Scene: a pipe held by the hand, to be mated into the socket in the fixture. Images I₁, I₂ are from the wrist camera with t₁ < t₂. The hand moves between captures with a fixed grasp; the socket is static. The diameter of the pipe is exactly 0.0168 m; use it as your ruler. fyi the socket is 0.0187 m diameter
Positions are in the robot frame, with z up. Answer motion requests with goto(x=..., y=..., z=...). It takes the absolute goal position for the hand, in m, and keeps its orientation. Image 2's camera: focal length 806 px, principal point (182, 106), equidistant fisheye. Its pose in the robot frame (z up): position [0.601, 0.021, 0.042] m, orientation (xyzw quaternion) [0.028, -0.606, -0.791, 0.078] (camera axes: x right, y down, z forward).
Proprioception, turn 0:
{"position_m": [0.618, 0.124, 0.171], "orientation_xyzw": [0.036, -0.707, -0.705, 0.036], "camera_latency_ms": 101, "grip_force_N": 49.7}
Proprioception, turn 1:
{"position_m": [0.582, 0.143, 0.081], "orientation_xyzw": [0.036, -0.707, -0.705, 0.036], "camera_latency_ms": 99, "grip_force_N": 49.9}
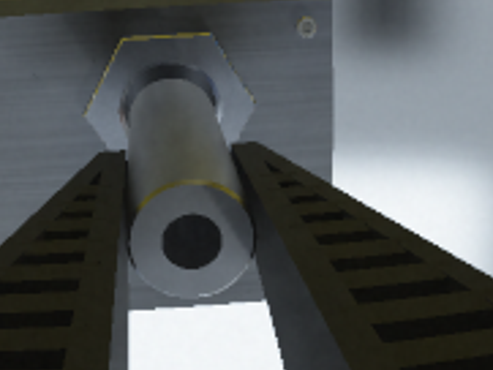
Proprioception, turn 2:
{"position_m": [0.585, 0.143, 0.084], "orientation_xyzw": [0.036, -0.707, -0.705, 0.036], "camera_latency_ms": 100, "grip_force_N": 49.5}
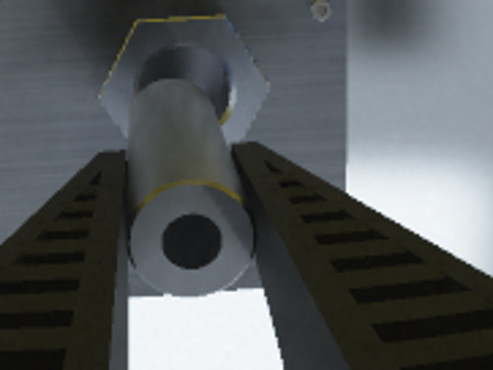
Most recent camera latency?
100 ms

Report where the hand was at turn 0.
[0.618, 0.124, 0.171]

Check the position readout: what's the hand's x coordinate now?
0.585
